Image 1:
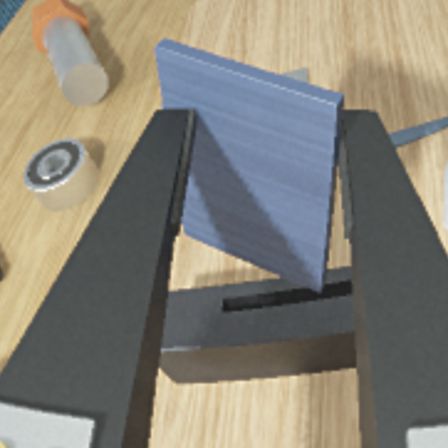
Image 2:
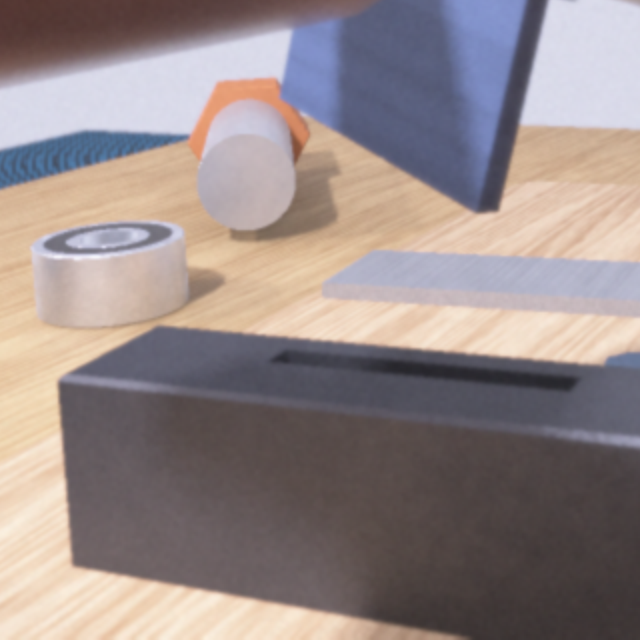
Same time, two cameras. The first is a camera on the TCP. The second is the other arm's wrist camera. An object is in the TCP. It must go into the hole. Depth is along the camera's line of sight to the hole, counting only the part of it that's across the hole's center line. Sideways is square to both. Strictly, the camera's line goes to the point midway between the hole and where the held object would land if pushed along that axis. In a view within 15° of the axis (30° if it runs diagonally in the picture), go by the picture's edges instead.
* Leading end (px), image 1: (252, 259)
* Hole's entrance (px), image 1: (288, 297)
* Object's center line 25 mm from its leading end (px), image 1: (250, 204)
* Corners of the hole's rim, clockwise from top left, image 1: (222, 298), (357, 278), (358, 293), (221, 312)
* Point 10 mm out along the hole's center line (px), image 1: (279, 281)
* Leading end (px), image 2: (379, 151)
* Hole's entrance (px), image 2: (419, 369)
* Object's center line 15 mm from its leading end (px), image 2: (402, 44)
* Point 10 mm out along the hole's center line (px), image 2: (415, 298)
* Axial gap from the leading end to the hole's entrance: 31.5 mm
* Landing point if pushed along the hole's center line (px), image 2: (392, 380)
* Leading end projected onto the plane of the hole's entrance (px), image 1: (283, 311)
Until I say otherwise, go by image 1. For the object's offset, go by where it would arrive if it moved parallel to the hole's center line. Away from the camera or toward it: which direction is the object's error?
Toward the camera.
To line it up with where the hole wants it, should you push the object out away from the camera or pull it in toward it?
Push out
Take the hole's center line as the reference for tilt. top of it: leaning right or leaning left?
right
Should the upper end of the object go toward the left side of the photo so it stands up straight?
Yes
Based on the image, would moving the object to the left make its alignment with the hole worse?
Yes
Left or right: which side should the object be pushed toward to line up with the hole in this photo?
right
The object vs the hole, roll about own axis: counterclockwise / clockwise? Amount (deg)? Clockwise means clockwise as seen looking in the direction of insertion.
26° clockwise
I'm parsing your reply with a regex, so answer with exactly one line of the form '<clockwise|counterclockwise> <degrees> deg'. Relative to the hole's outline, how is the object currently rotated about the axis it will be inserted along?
clockwise 26 deg
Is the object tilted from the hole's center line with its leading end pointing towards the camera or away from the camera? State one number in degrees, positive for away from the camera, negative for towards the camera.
7
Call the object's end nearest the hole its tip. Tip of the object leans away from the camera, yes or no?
Yes
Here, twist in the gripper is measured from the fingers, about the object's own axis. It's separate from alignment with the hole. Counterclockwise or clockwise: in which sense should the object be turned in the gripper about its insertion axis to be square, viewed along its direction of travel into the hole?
Counterclockwise
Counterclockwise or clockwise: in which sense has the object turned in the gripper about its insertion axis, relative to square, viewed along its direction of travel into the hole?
Clockwise
